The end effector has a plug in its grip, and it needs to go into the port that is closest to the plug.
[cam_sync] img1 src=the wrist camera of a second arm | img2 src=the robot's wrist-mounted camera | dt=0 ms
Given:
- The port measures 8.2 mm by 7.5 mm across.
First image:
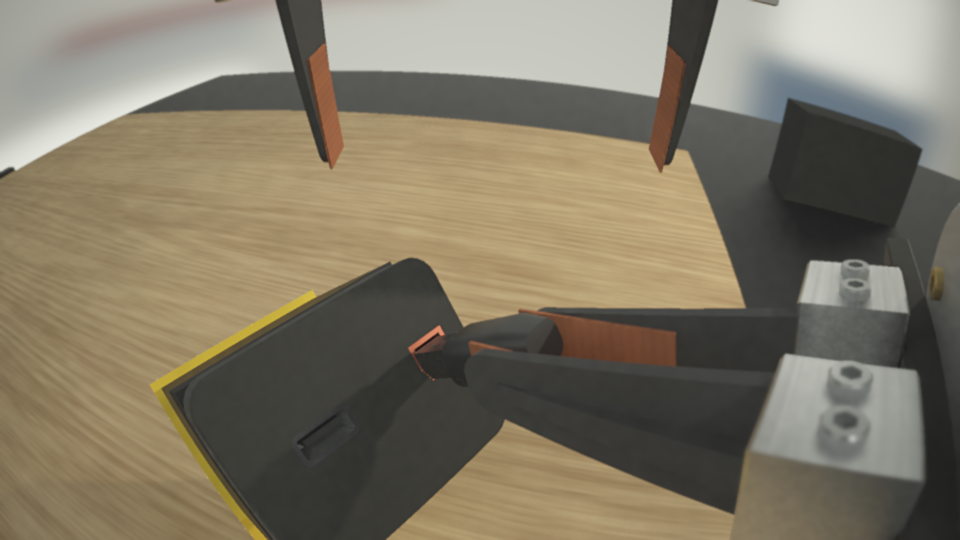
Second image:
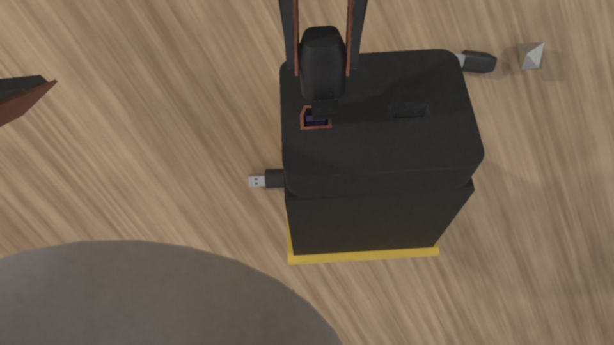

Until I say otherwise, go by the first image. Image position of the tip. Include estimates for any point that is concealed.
(432, 358)

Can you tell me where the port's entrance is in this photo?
(433, 354)

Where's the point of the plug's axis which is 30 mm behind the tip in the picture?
(532, 346)

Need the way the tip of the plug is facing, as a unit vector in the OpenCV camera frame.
[-0.66, 0.21, 0.72]

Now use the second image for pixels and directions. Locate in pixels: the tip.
(324, 111)

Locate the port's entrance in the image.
(315, 116)

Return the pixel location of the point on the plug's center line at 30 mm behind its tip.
(321, 44)

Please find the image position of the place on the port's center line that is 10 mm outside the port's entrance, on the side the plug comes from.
(315, 98)

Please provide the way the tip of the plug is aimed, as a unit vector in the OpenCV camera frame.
[0.06, 0.48, 0.88]

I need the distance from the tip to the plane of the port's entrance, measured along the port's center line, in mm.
3.4 mm

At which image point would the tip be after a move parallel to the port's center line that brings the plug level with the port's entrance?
(324, 117)

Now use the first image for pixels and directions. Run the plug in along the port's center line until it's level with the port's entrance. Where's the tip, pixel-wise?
(424, 359)

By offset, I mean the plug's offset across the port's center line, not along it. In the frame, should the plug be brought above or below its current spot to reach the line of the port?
Above

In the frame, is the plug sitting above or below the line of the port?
Below

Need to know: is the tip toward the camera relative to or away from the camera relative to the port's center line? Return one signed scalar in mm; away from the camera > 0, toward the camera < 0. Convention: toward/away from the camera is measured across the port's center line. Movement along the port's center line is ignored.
-2.8

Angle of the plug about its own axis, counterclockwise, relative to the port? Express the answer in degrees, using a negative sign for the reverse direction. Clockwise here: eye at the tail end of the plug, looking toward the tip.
-1

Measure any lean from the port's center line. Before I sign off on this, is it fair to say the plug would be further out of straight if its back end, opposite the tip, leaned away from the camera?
Yes

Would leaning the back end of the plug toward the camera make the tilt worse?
No
